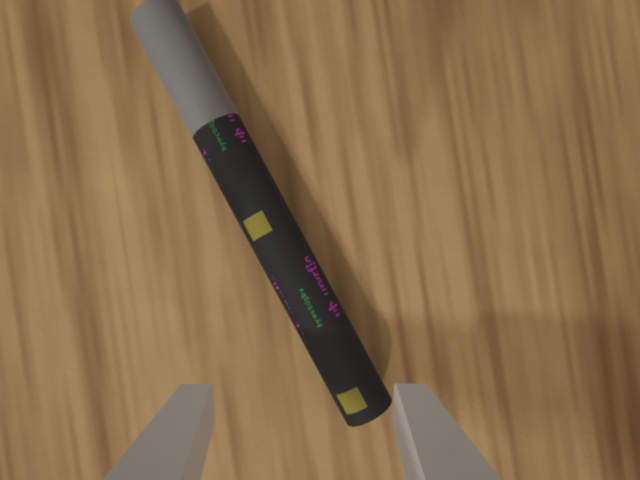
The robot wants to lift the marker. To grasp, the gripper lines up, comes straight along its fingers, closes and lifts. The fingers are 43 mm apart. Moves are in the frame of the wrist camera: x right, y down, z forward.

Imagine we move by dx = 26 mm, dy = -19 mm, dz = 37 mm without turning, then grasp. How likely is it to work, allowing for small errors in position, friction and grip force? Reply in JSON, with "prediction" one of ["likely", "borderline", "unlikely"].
{"prediction": "unlikely"}

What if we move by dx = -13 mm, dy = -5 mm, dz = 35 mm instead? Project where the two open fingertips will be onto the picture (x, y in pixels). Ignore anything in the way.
(197, 346) and (335, 346)
